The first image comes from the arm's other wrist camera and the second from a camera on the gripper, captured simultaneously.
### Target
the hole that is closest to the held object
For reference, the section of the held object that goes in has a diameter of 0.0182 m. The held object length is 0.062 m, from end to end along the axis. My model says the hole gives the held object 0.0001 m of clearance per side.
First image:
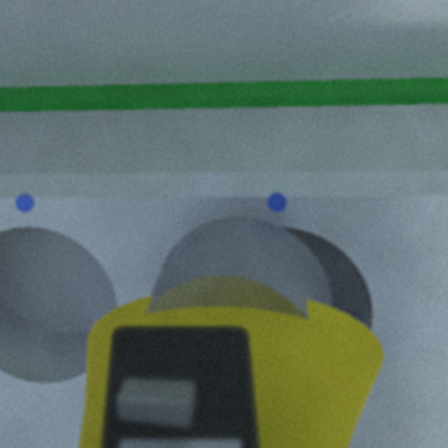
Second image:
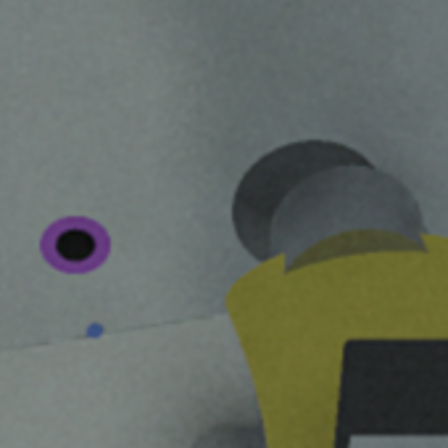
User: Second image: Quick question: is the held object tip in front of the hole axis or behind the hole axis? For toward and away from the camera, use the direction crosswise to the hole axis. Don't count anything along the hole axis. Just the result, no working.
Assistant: Behind
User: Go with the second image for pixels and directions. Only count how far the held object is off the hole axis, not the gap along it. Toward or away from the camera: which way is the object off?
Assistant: Away from the camera
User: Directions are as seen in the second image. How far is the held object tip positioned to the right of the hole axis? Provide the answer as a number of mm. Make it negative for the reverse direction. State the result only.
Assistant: 3.7
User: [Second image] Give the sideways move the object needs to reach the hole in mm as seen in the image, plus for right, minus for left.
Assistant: -3.7 mm
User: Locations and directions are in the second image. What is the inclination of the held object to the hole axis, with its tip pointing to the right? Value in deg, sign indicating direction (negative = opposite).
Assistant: 0
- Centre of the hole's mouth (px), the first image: (284, 309)
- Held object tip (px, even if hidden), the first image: (244, 295)
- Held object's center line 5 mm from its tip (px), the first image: (239, 319)
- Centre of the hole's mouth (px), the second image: (310, 208)
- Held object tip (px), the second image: (345, 229)
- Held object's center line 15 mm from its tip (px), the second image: (361, 309)
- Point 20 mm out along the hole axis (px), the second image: (325, 316)
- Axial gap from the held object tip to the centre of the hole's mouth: 1.8 mm
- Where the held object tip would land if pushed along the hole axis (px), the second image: (344, 221)
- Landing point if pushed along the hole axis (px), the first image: (246, 287)
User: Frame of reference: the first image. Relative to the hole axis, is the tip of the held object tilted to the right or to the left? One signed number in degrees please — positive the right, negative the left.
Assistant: 0
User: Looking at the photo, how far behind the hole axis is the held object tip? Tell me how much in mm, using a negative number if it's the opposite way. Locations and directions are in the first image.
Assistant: -1.4
